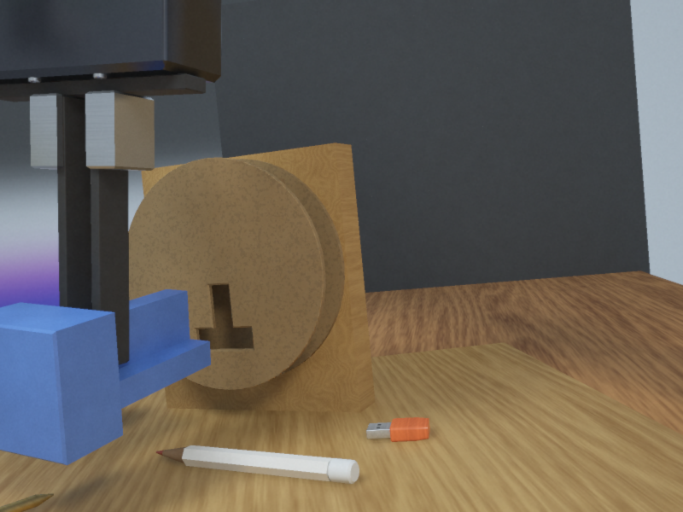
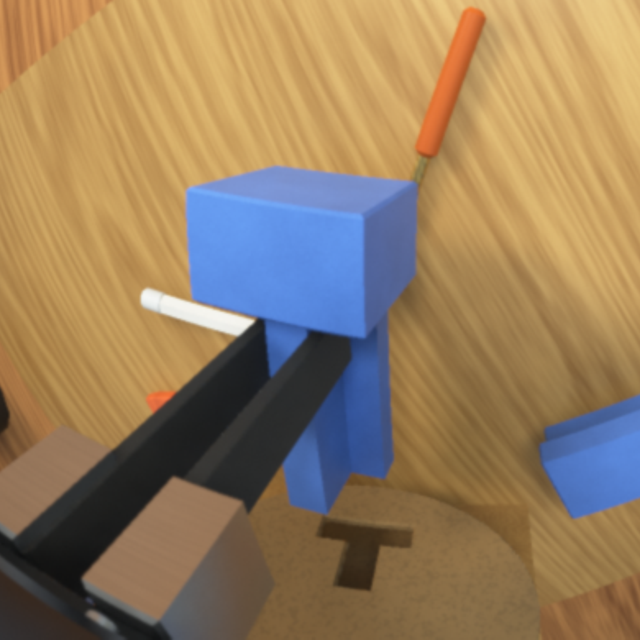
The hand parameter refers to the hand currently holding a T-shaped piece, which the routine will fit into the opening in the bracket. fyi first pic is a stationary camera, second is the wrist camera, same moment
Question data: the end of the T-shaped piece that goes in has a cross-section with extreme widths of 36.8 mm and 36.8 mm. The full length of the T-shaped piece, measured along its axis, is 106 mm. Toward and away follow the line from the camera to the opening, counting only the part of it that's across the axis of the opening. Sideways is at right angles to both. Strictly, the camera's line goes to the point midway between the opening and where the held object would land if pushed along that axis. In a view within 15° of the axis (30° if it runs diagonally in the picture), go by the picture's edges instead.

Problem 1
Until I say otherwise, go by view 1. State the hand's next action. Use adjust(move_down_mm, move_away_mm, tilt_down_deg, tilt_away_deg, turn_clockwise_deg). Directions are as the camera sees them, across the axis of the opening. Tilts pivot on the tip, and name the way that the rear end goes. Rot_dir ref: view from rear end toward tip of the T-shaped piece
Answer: adjust(2.3, 5.6, -3, -2, -7)
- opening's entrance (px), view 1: (221, 317)
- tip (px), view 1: (180, 325)
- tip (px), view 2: (328, 480)
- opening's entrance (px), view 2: (361, 553)
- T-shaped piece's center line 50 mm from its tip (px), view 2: (315, 360)
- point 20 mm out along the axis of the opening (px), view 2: (354, 521)
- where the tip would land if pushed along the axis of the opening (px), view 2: (346, 557)
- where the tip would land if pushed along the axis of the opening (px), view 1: (228, 311)
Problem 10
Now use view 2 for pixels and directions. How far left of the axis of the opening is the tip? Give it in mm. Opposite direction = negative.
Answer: 5.9
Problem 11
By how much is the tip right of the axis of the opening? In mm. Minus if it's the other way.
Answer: -5.9
